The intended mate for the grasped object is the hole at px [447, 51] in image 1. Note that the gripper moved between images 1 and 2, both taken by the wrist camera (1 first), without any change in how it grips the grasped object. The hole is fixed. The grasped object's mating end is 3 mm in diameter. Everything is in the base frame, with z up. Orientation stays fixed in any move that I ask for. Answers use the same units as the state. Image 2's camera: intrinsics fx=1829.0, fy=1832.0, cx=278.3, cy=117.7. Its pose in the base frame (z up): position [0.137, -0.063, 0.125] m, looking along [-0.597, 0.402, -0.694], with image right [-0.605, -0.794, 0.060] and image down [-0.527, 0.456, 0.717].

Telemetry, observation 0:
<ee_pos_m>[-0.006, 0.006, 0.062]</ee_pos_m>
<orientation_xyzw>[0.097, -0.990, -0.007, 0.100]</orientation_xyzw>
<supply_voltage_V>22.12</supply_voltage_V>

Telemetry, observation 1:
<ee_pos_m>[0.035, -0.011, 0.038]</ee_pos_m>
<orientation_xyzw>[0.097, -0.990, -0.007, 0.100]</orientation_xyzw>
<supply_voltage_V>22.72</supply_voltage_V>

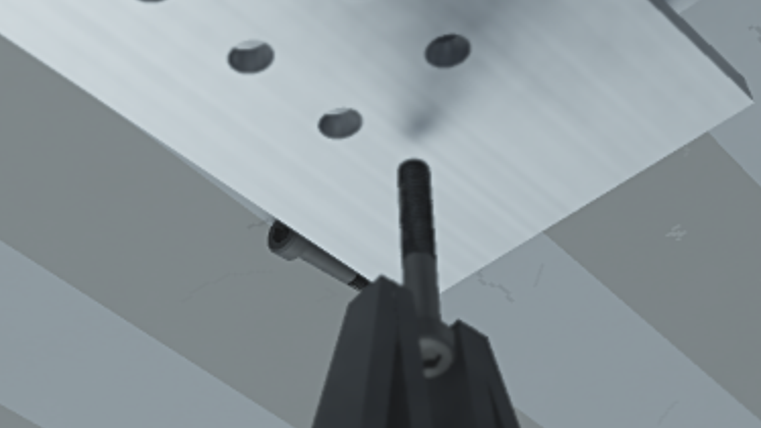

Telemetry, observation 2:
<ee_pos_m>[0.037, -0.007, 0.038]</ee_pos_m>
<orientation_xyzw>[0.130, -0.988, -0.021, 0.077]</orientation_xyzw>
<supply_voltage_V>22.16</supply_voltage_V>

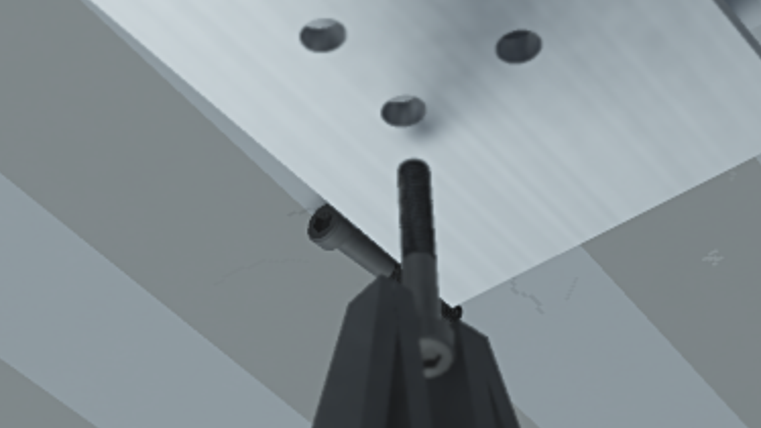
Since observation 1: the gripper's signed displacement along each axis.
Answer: [0.002, 0.004, 0.000]

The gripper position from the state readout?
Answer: [0.037, -0.007, 0.038]

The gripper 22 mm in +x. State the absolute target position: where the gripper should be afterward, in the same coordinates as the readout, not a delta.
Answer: [0.059, -0.007, 0.038]
